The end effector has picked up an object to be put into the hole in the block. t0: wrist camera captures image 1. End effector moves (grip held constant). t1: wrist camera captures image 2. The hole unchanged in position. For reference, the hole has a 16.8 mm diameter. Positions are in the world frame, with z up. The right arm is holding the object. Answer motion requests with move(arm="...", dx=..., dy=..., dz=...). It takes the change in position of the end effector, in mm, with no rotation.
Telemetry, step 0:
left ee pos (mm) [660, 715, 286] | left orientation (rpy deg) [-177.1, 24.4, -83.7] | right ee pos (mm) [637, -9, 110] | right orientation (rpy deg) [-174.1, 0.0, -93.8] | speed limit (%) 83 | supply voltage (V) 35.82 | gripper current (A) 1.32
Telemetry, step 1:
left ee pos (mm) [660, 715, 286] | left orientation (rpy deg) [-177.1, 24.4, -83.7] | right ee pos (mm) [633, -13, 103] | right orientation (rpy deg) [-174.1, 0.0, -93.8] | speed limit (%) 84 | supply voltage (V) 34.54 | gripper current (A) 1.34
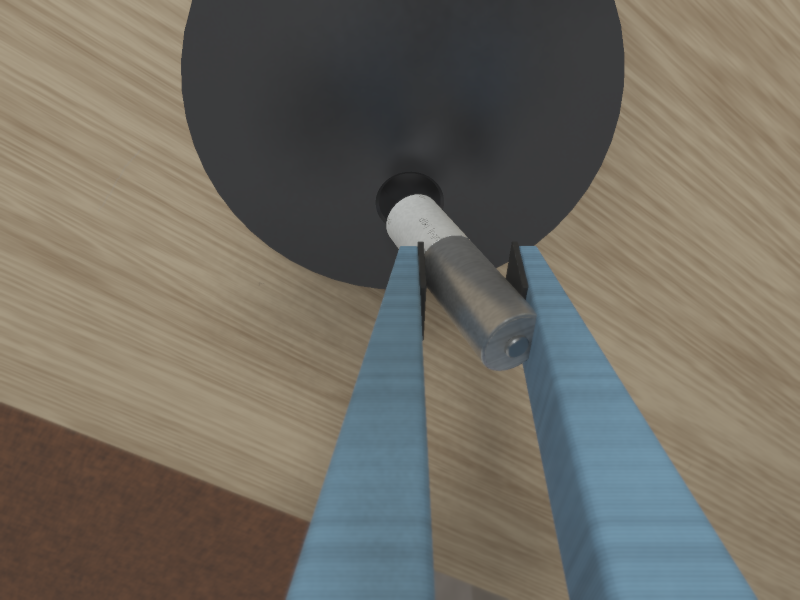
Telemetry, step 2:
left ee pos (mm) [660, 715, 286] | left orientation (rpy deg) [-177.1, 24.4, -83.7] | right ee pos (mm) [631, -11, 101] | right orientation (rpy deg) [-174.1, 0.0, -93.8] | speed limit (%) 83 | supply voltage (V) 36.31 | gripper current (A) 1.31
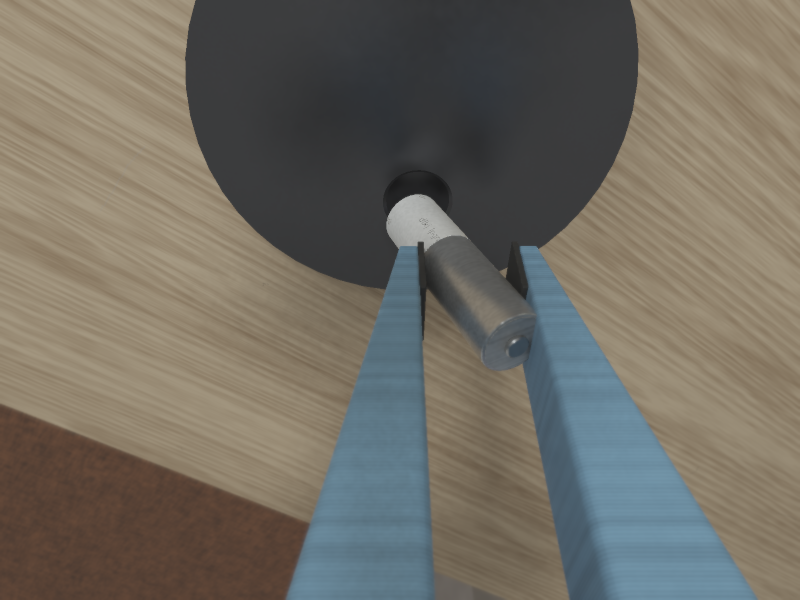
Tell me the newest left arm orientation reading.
[-177.1, 24.4, -83.7]
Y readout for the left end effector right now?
715
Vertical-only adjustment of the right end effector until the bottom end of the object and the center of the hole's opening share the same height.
move(arm="right", dx=0, dy=0, dz=-9)
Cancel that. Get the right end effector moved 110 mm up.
move(arm="right", dx=0, dy=0, dz=110)
